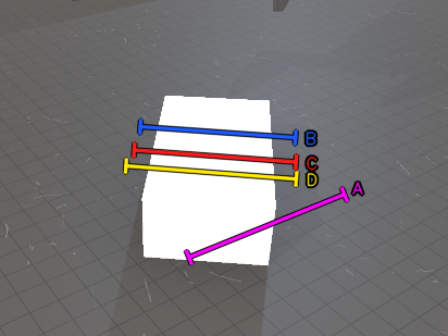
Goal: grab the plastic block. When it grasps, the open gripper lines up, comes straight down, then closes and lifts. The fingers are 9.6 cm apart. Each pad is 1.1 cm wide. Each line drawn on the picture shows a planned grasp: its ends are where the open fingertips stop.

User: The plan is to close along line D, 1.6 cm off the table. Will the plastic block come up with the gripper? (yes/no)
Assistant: yes
